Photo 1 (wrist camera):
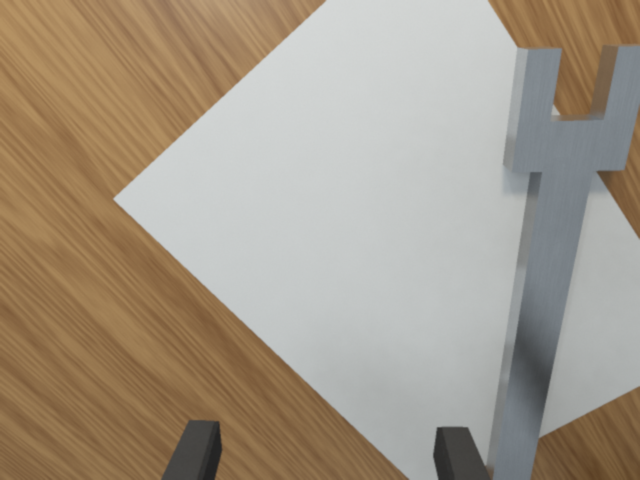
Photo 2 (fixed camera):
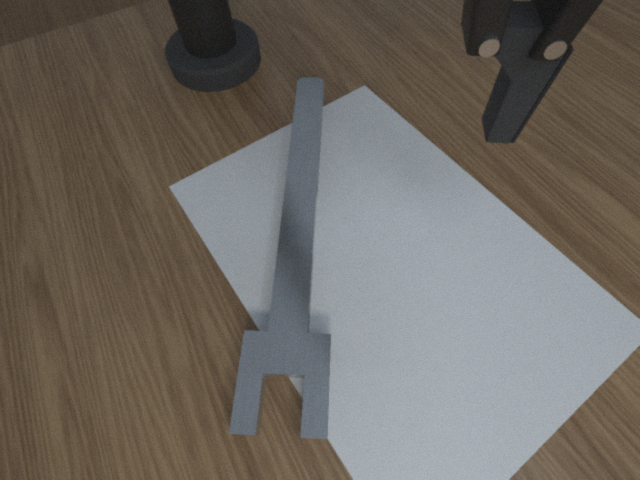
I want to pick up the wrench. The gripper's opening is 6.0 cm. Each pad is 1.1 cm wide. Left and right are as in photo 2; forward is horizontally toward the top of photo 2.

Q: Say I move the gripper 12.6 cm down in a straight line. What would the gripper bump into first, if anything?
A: Nothing
